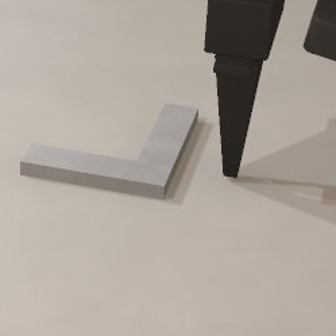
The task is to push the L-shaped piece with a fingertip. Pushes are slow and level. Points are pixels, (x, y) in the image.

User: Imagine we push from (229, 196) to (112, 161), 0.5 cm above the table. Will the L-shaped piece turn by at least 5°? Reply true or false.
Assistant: true
